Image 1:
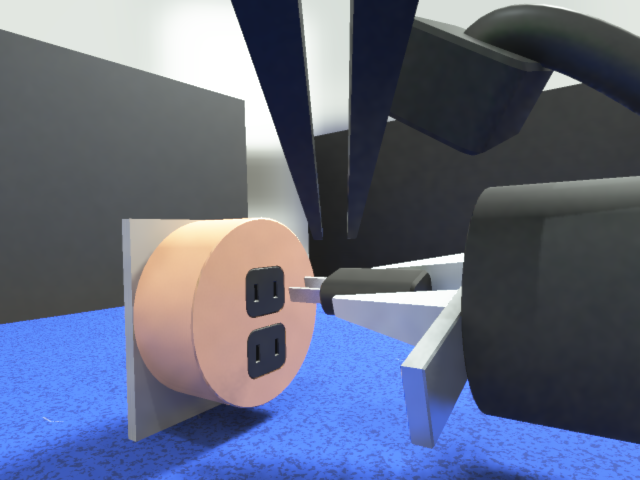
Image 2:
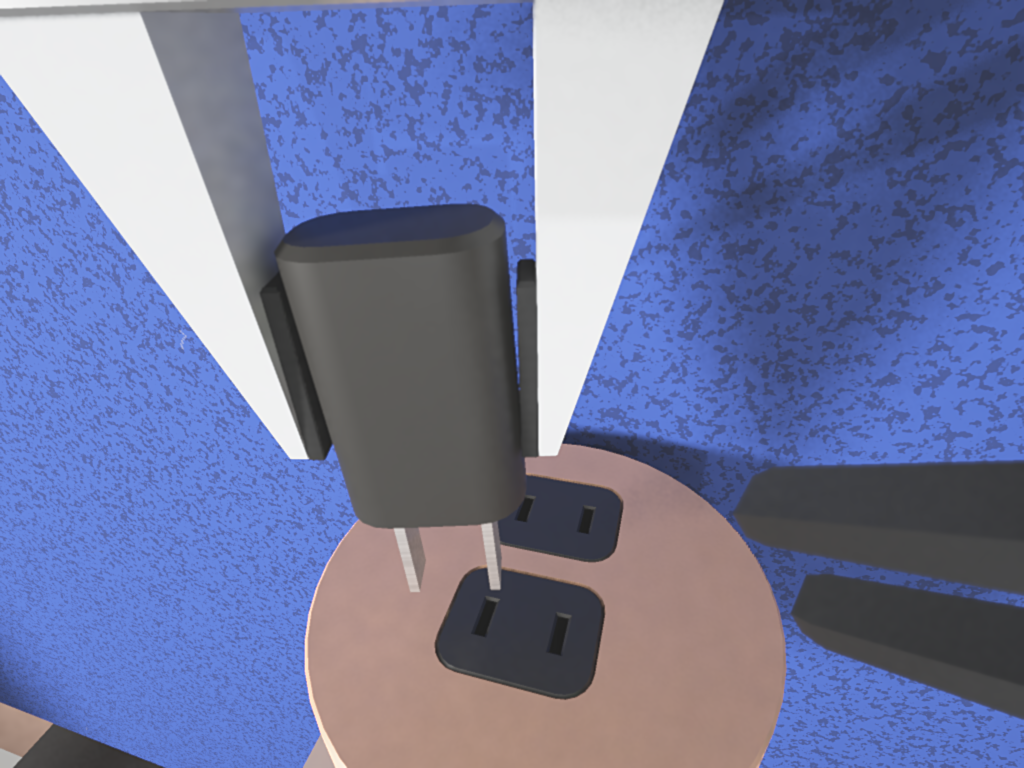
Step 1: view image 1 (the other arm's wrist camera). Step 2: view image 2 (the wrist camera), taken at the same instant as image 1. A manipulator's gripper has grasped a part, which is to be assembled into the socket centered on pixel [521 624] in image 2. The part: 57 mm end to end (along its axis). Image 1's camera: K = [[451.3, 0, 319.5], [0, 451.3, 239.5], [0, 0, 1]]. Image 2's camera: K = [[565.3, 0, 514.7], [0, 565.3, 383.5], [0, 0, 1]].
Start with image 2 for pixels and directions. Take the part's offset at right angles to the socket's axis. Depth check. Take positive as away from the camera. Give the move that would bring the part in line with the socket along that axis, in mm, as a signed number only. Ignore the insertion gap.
-4
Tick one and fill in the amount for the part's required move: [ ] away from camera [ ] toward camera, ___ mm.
Toward camera, 4 mm
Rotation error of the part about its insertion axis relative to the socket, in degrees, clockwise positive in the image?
-15
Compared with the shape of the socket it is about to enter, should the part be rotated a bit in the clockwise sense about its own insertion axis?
Yes
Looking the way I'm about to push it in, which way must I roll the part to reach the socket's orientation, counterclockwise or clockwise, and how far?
Clockwise, 15°.
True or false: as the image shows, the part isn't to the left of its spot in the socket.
False
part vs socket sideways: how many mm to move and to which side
10 mm, right
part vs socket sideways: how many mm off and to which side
10 mm, left
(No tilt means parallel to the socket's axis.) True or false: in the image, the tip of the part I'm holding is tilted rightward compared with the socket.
True
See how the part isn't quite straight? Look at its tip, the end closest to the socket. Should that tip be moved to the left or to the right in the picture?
Left
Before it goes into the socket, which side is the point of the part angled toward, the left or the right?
It's angled toward the right.
